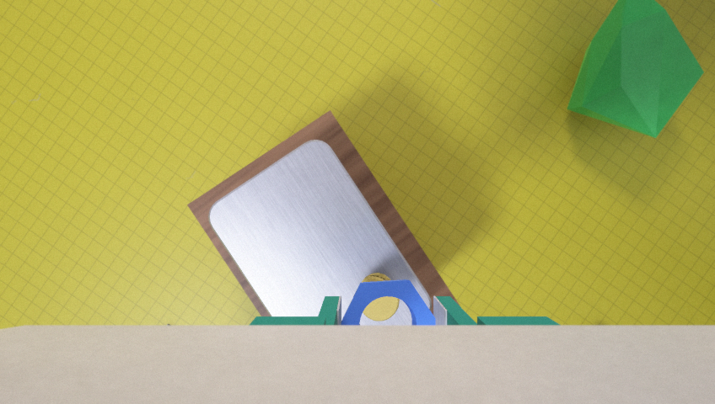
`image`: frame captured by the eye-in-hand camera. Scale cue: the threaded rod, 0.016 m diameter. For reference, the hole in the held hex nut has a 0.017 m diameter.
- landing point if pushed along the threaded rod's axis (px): [381, 301]
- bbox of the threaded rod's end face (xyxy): [360, 283, 397, 320]
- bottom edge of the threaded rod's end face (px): [379, 320]
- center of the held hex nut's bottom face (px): [385, 320]

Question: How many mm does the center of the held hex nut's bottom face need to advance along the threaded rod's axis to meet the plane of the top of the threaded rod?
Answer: Hard to tell when looking along the axis: about 23 to 44 mm. A look from the side would settle it.

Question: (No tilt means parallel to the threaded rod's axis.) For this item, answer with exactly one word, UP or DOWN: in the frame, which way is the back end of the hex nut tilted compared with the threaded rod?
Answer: UP

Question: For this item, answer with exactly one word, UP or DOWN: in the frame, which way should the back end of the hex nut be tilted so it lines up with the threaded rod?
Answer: DOWN
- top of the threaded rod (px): [379, 301]
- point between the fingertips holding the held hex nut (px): [387, 330]

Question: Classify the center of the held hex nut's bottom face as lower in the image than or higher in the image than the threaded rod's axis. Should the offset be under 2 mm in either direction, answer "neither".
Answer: neither
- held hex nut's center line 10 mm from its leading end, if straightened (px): [387, 328]
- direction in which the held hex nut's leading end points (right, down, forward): [0.00, 0.14, 0.99]
